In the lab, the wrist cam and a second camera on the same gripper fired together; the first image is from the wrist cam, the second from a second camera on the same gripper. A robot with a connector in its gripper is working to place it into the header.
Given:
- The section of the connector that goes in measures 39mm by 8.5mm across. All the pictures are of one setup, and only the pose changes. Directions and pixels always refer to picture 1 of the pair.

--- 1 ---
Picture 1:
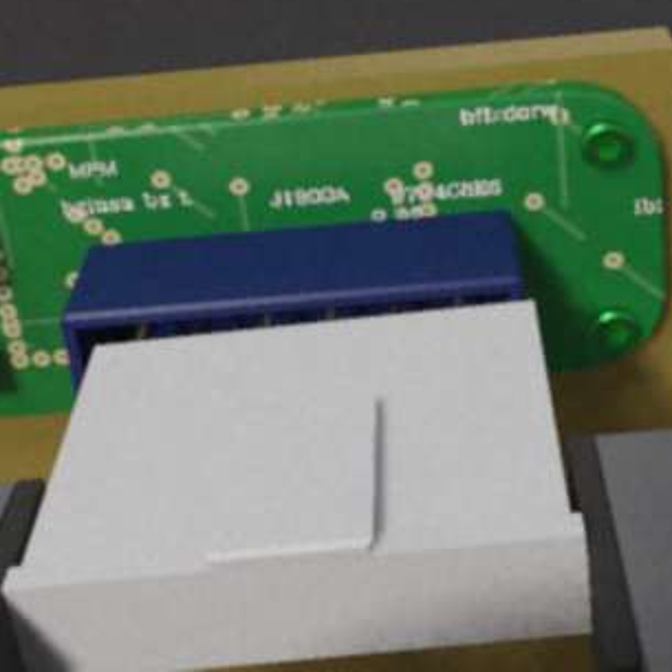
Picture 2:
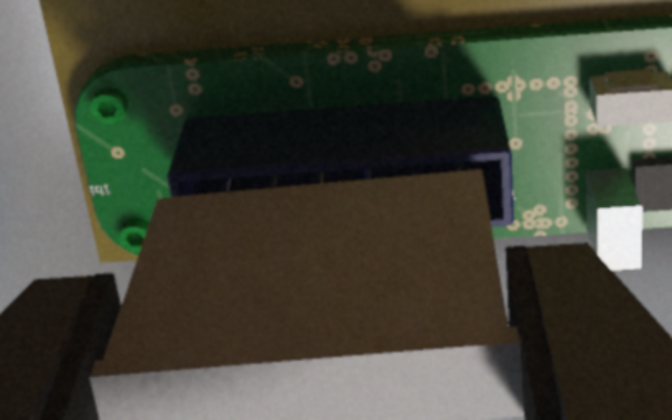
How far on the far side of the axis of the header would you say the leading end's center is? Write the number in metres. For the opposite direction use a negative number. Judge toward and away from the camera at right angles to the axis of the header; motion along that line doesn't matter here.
-0.001
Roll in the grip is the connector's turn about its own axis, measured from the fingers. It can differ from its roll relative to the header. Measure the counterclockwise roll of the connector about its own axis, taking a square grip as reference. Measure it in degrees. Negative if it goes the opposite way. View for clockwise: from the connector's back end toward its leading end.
1

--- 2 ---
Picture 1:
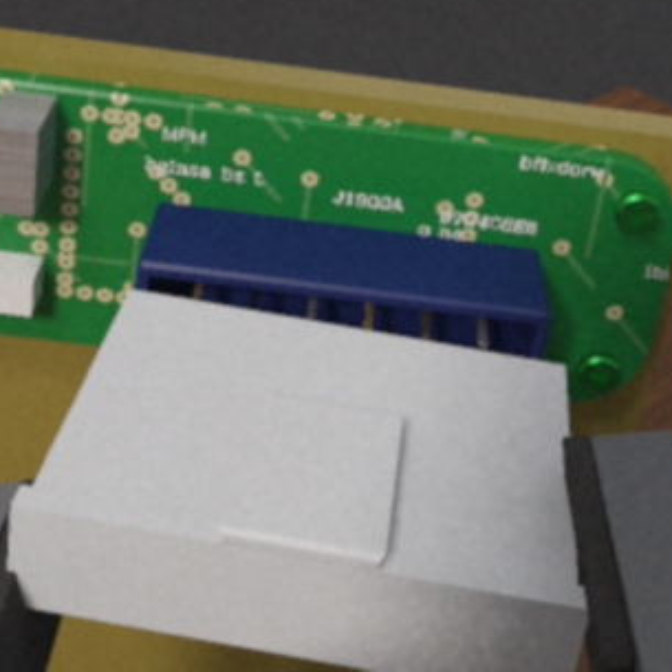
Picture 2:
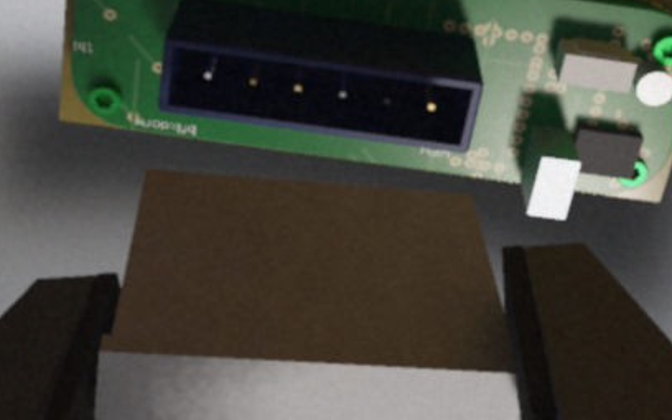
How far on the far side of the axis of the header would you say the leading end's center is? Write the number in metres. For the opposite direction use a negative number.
-0.007
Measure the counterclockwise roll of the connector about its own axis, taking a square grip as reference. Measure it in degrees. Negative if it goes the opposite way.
-14

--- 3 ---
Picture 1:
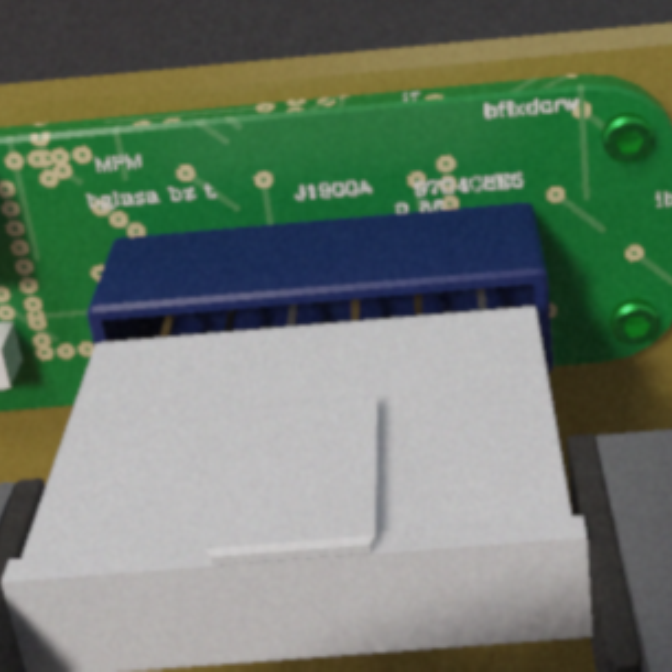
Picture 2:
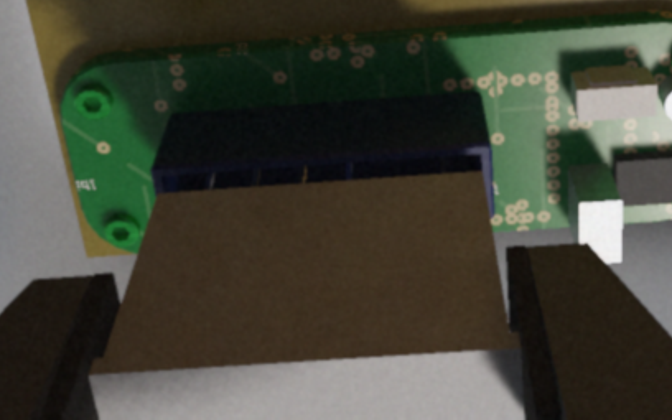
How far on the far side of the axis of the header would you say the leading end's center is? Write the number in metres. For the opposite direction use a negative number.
0.000
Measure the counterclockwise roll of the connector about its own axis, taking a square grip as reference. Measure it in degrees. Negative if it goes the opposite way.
0

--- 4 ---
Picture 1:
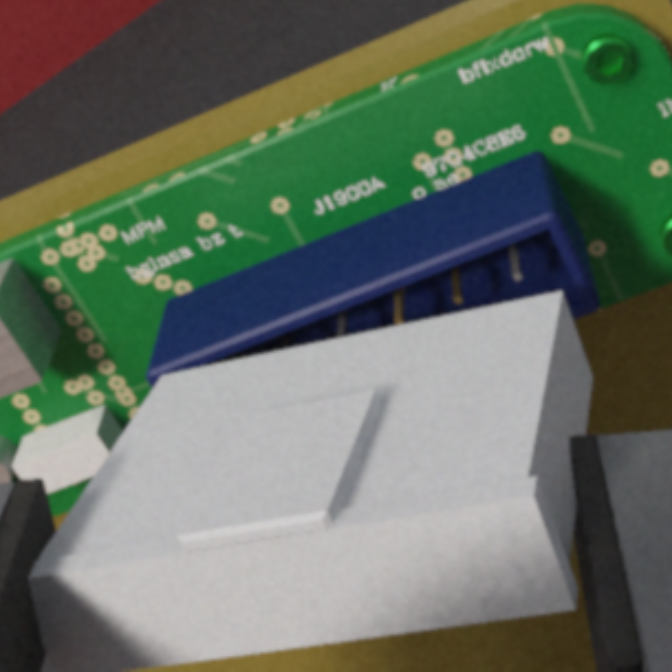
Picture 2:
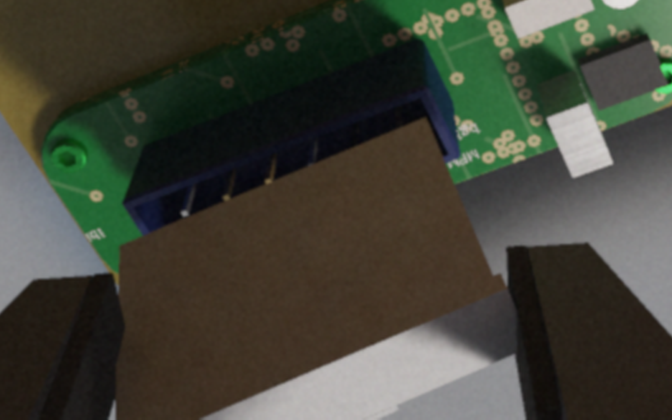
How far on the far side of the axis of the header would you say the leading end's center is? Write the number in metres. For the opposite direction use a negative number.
0.000
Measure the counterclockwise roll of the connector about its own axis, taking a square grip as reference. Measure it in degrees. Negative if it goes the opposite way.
14

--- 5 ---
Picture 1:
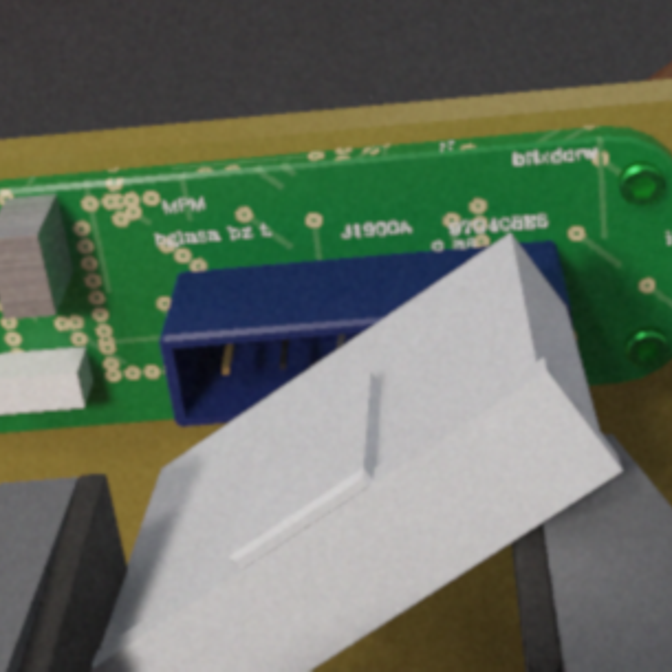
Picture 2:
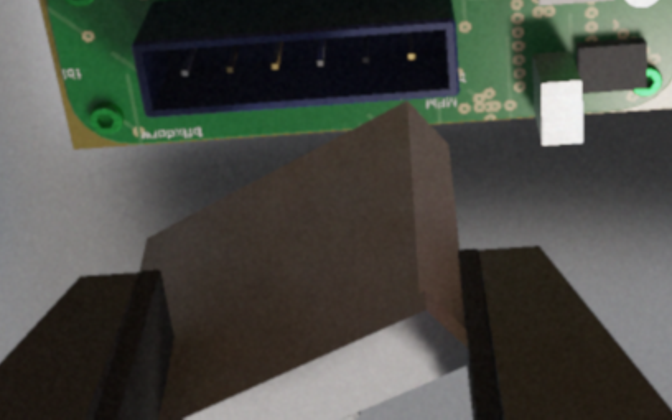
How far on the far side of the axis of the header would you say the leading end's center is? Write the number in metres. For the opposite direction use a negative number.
-0.008
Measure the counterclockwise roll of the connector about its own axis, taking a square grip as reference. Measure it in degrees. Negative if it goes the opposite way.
30

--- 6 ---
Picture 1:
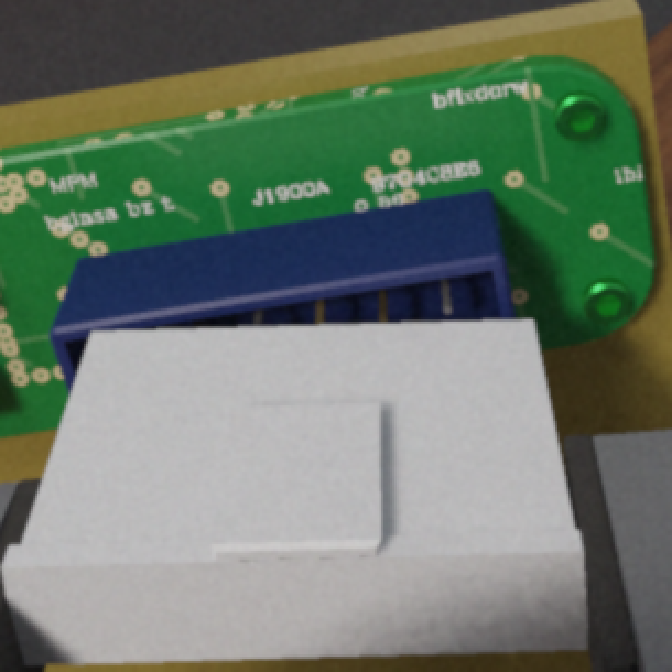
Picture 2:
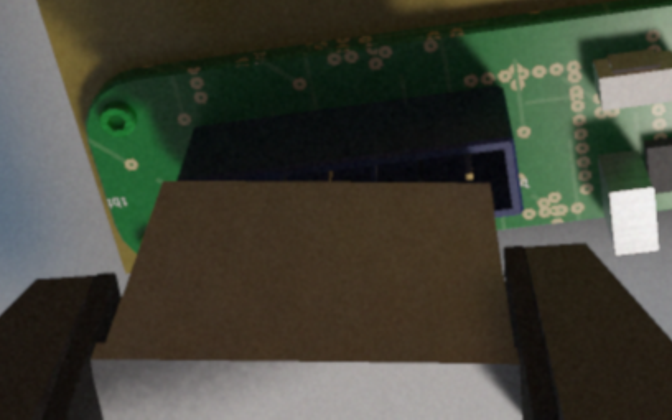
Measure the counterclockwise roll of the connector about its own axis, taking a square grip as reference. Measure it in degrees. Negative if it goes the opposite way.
-5
